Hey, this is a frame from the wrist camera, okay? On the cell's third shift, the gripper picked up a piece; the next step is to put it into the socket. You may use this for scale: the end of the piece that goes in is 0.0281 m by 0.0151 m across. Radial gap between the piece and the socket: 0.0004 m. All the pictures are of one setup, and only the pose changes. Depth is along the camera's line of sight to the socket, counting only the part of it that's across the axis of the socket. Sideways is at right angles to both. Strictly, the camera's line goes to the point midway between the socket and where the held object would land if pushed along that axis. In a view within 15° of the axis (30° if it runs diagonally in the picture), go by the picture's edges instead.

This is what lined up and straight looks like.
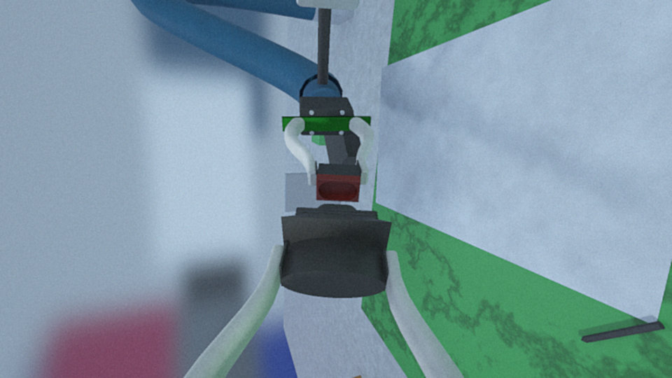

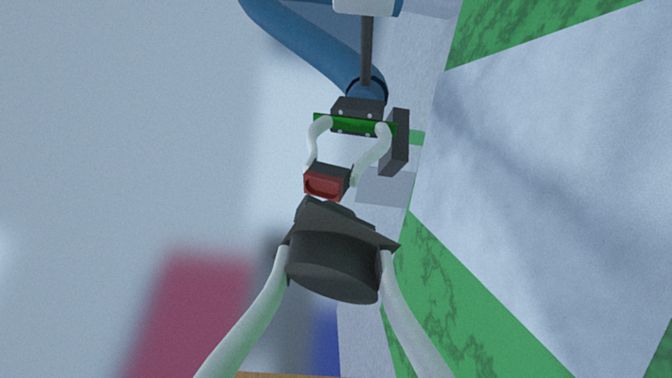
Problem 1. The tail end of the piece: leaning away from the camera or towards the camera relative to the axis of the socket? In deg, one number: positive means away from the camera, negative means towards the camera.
-11
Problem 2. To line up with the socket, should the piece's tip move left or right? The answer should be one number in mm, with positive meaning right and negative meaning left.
-19.2
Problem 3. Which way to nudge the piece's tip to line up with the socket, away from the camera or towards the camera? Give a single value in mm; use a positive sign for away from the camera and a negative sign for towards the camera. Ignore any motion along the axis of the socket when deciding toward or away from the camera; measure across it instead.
21.1
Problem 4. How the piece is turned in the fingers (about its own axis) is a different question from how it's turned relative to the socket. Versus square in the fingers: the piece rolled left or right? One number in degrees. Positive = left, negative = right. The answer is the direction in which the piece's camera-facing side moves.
-28
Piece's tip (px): x=336, y=212
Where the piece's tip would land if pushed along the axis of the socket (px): x=352, y=185

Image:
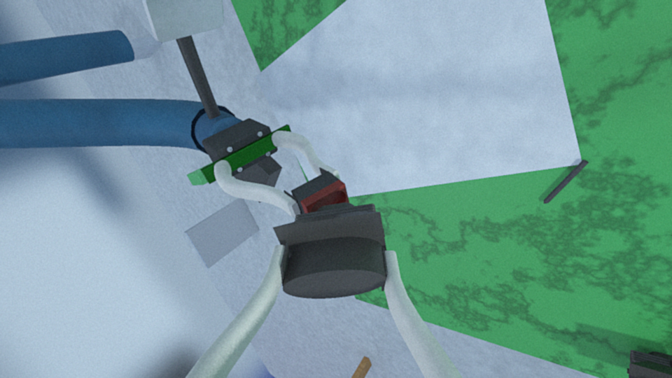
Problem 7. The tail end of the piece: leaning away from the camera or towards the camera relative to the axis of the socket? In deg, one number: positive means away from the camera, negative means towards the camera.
-18
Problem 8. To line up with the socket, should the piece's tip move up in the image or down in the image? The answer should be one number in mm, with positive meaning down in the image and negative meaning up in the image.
0.0
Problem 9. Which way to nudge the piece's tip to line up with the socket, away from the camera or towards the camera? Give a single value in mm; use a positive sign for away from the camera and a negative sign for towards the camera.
0.1
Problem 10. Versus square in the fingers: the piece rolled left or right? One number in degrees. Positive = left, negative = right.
14
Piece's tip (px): x=336, y=212
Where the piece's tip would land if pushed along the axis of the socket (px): x=329, y=205

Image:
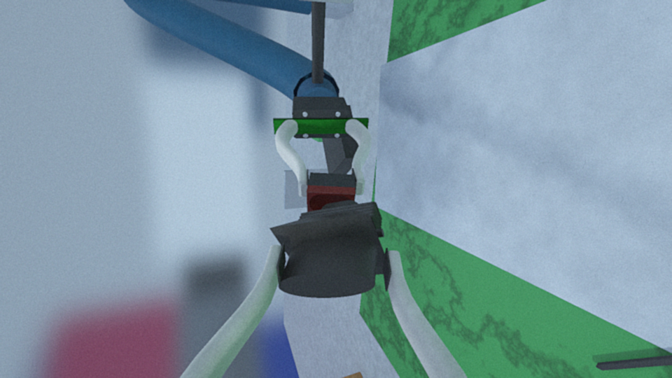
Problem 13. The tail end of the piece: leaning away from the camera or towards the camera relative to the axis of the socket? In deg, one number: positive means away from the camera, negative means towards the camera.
3
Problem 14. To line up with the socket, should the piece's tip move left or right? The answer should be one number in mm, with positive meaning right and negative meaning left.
-7.7
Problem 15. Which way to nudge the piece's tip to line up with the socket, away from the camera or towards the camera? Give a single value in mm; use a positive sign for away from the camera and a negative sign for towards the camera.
-0.5
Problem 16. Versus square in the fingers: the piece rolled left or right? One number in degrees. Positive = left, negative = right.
23
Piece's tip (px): x=341, y=210
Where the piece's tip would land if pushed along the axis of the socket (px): x=341, y=205

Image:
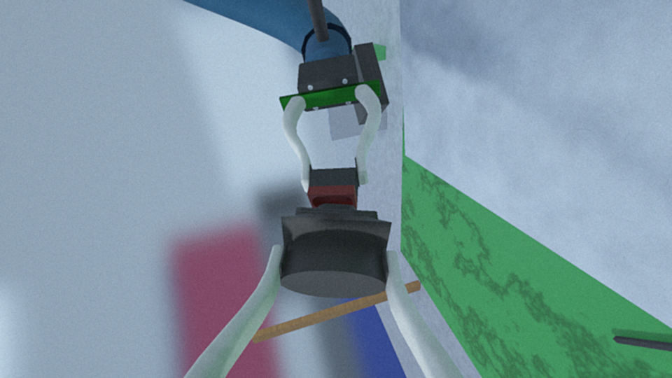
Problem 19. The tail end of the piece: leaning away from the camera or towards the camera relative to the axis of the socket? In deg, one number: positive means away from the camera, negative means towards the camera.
-17
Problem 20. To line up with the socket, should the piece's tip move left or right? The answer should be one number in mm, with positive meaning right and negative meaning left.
-3.7
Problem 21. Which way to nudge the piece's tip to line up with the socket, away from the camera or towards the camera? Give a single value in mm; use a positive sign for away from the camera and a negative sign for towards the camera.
2.3
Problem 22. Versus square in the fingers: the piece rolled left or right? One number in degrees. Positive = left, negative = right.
0
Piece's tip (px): x=336, y=212
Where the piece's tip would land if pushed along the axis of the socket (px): x=337, y=201

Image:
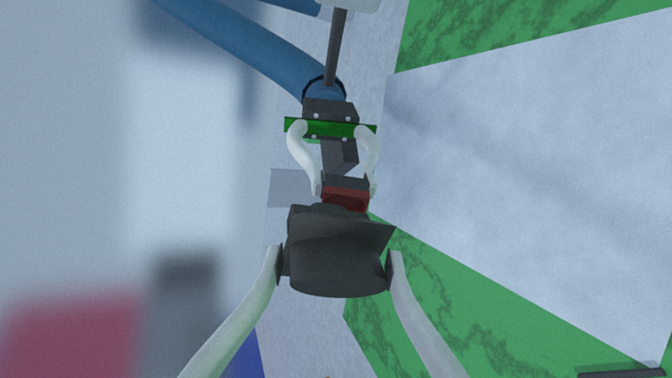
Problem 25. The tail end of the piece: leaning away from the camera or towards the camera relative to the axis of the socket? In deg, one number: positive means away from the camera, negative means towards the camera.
1
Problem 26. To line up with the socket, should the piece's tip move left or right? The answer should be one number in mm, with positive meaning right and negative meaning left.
11.6
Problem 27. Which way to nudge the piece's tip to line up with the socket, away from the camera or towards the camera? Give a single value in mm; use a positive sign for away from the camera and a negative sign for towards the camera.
1.0
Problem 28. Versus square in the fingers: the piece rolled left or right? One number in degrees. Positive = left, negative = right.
-15
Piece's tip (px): x=327, y=211
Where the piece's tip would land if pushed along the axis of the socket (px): x=327, y=203

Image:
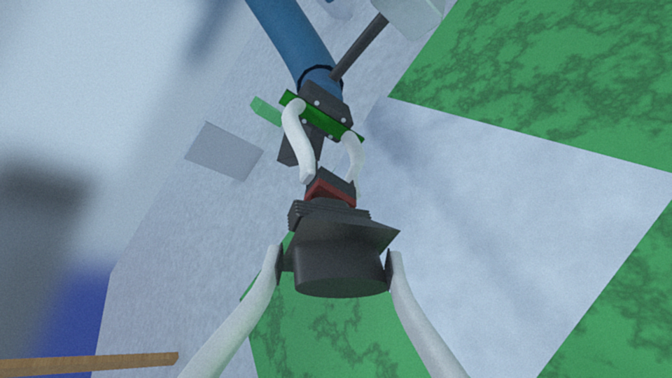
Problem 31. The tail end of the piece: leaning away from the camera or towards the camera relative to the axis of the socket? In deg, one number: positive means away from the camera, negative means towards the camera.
9
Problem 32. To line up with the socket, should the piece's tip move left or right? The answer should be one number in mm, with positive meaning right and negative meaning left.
1.1
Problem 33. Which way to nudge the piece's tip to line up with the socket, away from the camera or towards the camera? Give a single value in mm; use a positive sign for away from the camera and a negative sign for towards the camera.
6.1
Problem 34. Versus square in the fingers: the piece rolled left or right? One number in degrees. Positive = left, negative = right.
-21
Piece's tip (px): x=328, y=206
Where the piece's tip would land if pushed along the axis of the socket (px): x=328, y=197

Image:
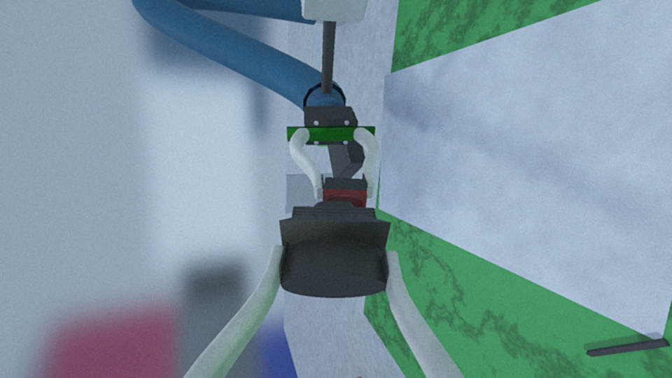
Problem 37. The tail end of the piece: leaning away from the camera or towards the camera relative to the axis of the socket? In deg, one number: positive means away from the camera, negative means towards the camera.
4
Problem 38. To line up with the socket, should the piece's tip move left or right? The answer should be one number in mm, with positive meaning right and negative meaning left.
7.4
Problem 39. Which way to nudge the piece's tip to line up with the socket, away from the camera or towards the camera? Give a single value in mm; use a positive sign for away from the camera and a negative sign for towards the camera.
12.5
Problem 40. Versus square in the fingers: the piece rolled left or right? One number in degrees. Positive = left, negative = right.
0
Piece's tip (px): x=333, y=209
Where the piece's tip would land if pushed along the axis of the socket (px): x=334, y=192
